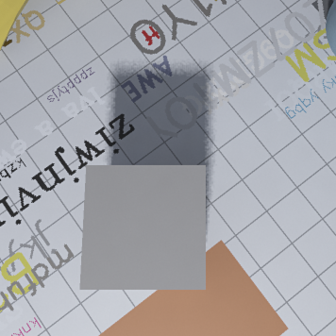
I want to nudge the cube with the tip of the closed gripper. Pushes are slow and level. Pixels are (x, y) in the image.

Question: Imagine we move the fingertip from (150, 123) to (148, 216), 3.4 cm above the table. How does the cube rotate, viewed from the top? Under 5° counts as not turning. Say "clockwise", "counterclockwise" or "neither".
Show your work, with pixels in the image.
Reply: In the image, it goes mostly down.
The center of mass is at (150, 226).
The push's line passes through the center of mass.
Pushing down, through the center of mass, slides it with almost no turn.
Answer: neither
